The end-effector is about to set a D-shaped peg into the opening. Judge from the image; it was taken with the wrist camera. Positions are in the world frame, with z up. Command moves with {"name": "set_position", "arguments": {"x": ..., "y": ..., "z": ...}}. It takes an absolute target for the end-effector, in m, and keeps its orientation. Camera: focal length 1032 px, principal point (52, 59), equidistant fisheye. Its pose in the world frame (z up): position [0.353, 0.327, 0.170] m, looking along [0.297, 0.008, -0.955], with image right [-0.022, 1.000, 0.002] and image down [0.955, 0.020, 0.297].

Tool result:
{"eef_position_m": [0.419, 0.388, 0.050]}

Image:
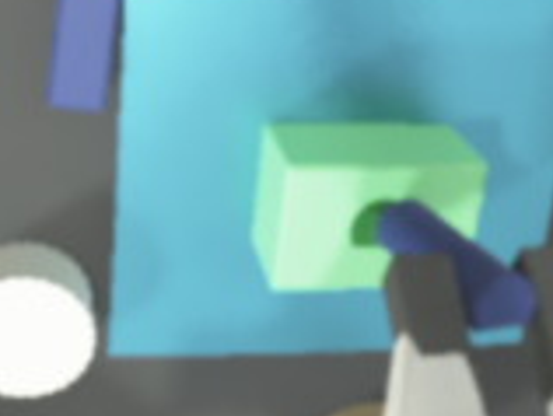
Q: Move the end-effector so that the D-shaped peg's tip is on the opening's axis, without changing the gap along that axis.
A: {"name": "set_position", "arguments": {"x": 0.421, "y": 0.386, "z": 0.050}}
